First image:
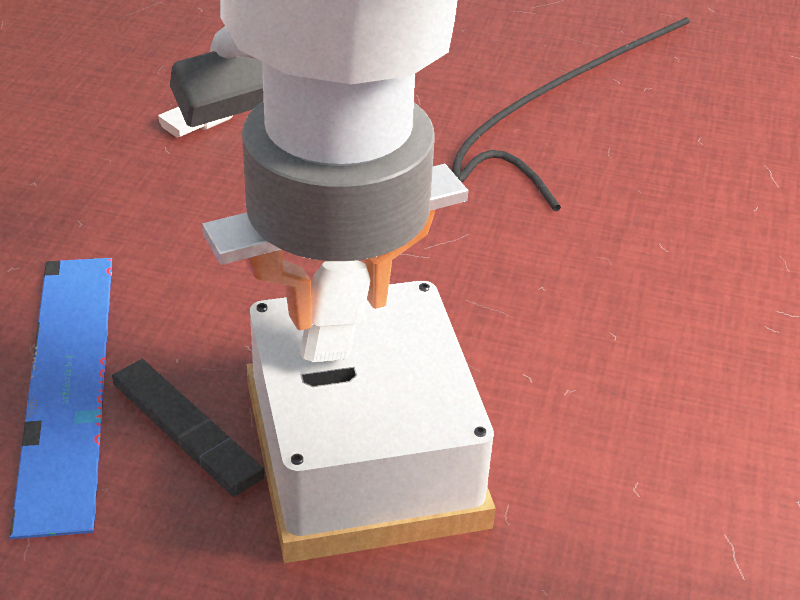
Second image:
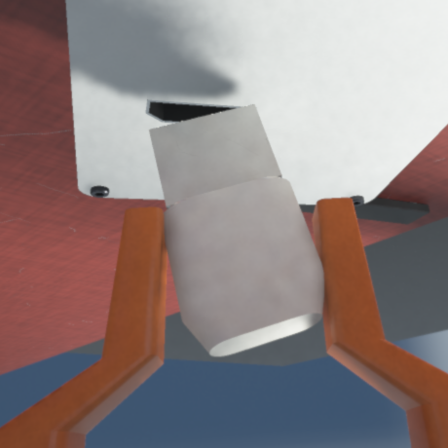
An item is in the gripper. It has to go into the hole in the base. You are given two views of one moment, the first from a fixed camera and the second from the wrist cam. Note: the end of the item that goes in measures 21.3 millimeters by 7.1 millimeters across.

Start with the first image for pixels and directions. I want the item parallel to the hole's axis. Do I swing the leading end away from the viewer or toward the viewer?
away

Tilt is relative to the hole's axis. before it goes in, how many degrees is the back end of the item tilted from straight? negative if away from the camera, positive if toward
-11.9°

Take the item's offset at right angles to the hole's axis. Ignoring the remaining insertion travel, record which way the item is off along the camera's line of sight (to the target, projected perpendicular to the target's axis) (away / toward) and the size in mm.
Away, 5.9 mm

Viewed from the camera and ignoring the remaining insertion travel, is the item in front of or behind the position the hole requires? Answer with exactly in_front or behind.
behind

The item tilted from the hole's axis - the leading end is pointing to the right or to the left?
left

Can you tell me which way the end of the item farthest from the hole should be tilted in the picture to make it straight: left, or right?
Left

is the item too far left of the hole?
yes

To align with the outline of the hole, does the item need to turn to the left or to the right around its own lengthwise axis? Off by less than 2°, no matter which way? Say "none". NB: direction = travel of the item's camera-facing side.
left

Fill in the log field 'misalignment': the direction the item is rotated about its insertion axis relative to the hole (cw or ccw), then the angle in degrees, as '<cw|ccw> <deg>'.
ccw 12.3
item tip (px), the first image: [326, 356]
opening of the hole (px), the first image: [329, 377]
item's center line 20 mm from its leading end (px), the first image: [334, 314]
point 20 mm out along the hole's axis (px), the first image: [329, 341]
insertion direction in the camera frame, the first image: [-0.04, 0.76, 0.65]
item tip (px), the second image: [203, 126]
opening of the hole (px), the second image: [200, 114]
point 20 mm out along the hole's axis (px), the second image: [200, 201]
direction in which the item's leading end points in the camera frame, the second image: [-0.30, -0.74, 0.60]
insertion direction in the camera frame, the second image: [-0.07, -0.84, 0.53]
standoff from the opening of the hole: 6.4 mm
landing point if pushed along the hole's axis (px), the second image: [203, 99]
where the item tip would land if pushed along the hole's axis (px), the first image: [326, 367]

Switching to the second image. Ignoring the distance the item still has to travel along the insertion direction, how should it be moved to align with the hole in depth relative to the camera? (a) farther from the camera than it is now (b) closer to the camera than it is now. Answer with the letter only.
a

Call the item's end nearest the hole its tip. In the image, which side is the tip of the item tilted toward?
Left

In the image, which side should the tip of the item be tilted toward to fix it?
Right
